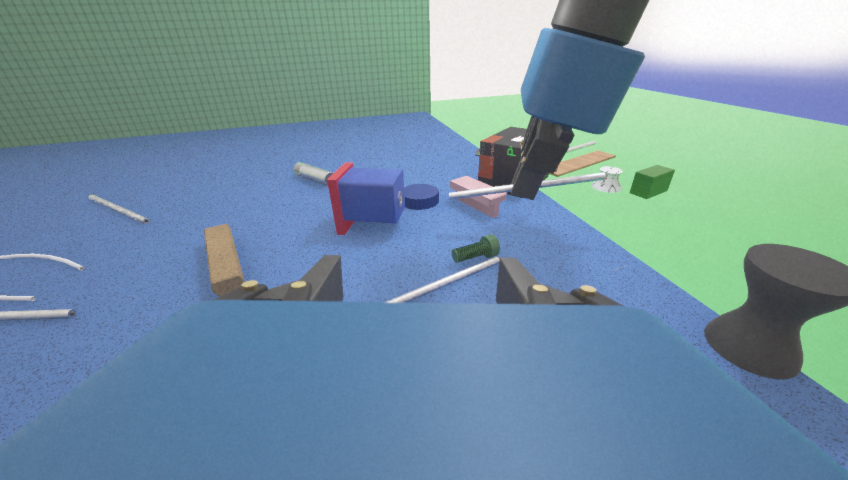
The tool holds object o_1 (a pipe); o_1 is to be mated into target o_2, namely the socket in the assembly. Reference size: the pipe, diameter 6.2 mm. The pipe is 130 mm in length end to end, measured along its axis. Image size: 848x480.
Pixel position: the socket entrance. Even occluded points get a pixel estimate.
(401, 199)
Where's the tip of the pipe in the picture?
(449, 196)
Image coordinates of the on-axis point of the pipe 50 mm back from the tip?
(505, 188)
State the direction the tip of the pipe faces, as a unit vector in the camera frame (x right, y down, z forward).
[-0.97, 0.10, 0.22]
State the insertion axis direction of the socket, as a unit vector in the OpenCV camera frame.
[-0.99, -0.07, 0.16]
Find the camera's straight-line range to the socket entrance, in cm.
32.8 cm
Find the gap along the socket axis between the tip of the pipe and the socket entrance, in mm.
45.0 mm
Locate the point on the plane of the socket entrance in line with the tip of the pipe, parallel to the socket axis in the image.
(401, 193)
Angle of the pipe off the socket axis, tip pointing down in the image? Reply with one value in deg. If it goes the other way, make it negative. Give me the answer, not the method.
10
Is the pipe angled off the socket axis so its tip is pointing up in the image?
no
